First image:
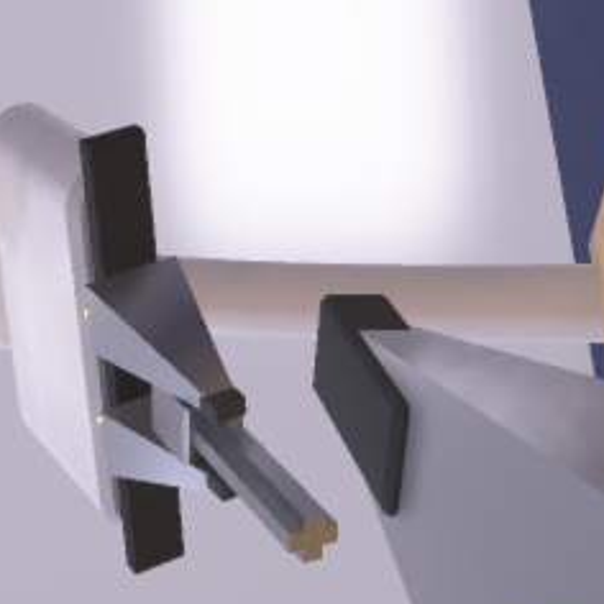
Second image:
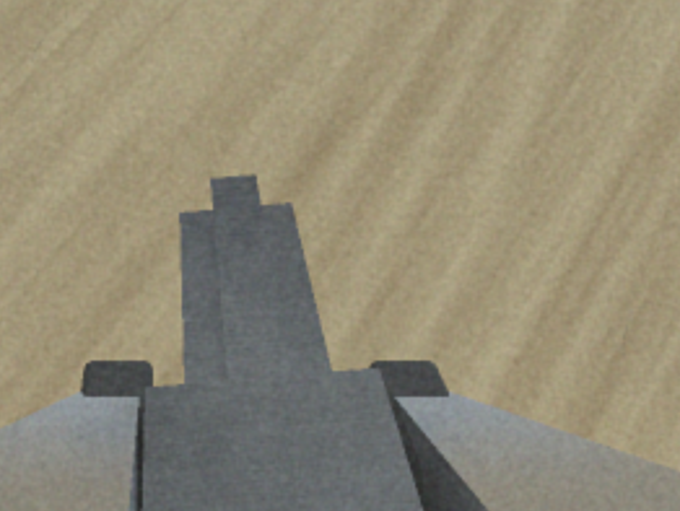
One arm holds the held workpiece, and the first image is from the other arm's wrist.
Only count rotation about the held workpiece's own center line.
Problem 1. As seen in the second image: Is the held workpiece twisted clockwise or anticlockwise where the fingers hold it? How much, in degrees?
anticlockwise, 6°
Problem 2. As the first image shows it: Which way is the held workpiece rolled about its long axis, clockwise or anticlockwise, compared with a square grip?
clockwise
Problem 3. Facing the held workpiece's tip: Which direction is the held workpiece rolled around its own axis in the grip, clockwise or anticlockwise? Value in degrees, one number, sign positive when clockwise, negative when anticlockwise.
6
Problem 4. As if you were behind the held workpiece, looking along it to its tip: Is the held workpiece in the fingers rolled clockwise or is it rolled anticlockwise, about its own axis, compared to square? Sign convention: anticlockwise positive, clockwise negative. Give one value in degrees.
6
